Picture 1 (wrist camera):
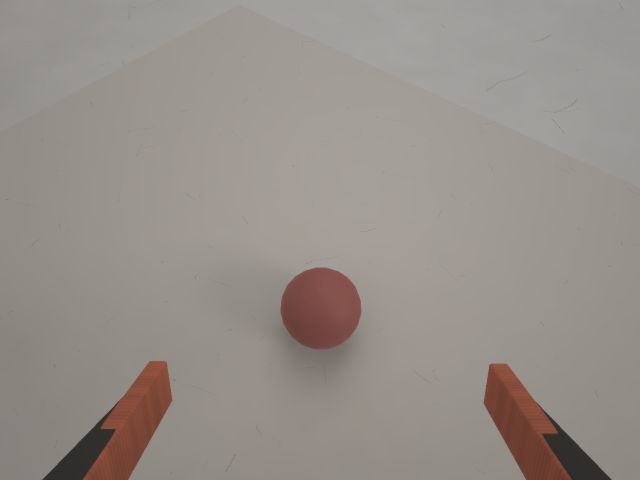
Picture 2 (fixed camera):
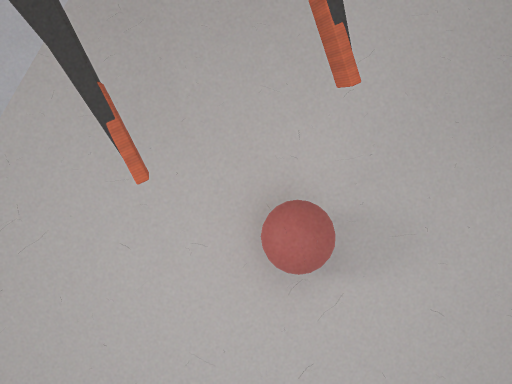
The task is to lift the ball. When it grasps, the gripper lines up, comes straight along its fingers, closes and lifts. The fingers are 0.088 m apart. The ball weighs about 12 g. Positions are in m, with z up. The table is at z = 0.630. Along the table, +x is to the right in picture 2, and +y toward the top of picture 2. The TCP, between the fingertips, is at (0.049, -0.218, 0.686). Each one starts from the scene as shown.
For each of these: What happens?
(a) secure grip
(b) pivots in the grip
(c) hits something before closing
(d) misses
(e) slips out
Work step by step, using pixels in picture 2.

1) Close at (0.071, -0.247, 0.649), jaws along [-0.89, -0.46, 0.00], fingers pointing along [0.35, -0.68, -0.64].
Open fingertips: (216, 271) and (383, 185)
Their height above the table: 0.019 m
Way in: clear.
The fingers overlap it by 0.014 m from their tips.
Width at the pads: 0.032 m
Once gripped, the pads press on it about 20° from head-on.
Weight: about 12 g
Center of mass: (297, 236)
The pads can hold that.
Answer: a

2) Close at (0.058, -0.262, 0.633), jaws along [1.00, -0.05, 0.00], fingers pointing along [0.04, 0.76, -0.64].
Open fingertips: (185, 264) and (368, 272)
Their height above the table: 0.003 m
Way in: a finger hits the table at (369, 286).
Answer: c

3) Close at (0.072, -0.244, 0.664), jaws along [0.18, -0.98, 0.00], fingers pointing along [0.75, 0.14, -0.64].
Open fingertips: (286, 124) and (335, 315)
Their height above the table: 0.034 m
Way in: clear.
The fingers overlap it by 0.005 m from their tips.
They meet a corner or a slope.
That's too steep for friction to hold.
Answer: e

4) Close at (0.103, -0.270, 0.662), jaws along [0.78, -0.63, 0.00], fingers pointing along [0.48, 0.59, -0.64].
Open fingertips: (298, 207) and (490, 344)
Their height above the table: 0.032 m
Way in: a finger hits the ball at (283, 223).
Answer: c

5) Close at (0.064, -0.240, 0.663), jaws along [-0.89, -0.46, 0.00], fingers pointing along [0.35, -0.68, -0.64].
Open fingertips: (194, 247) and (372, 159)
Their height above the table: 0.033 m
Way in: clear.
Between the pads: nothing. They close 0.003 m short of it.
Answer: d

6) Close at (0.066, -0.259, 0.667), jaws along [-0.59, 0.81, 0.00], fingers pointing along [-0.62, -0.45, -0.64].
Open fingertips: (233, 164) and (370, 334)
Their height above the table: 0.037 m
Way in: clear.
The fingers overlap it by 0.002 m from their tips.
They meet a corner or a slope.
That's too steep for friction to hold.
Answer: e
